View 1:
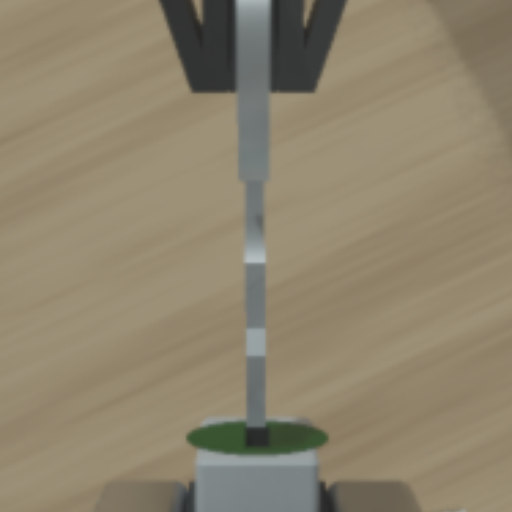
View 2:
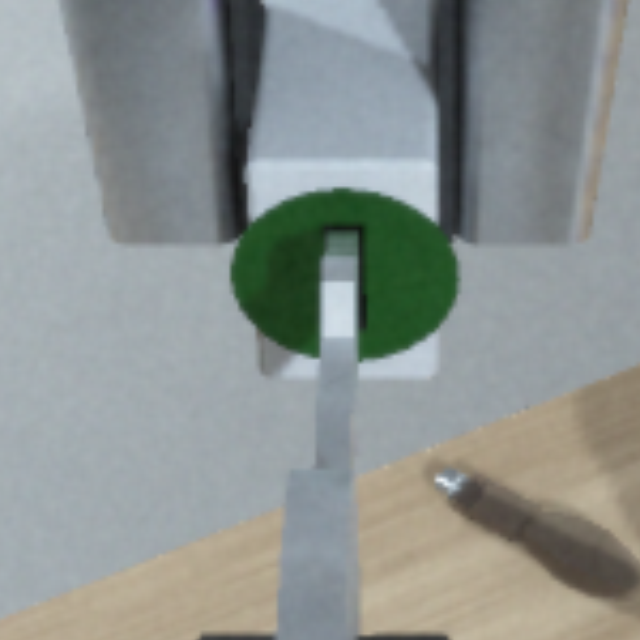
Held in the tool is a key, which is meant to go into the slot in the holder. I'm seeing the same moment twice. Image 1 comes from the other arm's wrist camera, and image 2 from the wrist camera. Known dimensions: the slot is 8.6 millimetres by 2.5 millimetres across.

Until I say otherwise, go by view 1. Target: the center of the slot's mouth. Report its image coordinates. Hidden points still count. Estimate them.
[257, 437]

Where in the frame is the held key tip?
[256, 424]

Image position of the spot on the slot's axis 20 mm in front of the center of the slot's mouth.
[257, 233]

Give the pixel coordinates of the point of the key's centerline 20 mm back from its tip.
[254, 213]

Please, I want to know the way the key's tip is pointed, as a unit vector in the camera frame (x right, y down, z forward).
[0.01, 1.00, 0.08]

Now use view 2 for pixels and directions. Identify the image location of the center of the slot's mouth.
[345, 277]

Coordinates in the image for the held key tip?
[343, 248]

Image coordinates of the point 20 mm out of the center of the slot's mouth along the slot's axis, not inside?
[332, 522]

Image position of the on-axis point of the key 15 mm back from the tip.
[335, 428]

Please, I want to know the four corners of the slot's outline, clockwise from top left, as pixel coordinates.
[322, 223], [364, 223], [366, 330], [327, 330]

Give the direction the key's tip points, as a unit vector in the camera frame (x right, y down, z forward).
[-0.01, -0.60, 0.80]

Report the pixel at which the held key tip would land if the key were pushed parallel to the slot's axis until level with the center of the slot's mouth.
[344, 223]

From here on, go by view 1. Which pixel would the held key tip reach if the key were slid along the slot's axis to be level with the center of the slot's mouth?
[256, 448]

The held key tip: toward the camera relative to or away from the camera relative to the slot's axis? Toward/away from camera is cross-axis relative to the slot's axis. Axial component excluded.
toward

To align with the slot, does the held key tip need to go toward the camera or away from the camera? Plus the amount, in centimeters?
0.4 cm away
